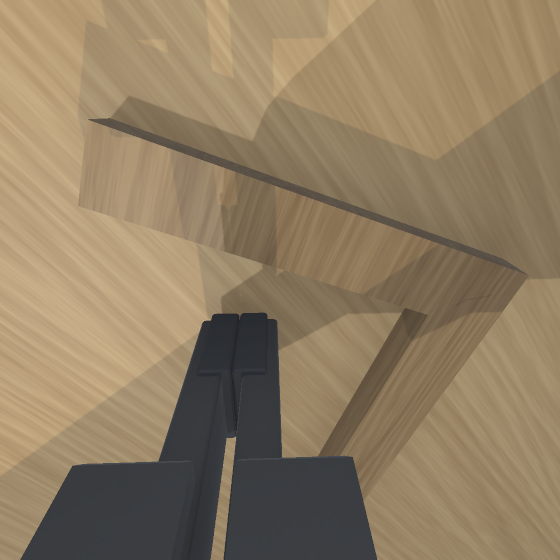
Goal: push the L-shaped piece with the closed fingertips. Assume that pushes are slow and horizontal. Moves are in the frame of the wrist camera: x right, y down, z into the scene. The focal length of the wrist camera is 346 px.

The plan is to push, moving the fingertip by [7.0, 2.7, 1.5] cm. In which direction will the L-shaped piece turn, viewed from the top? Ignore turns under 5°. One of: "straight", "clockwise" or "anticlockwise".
straight
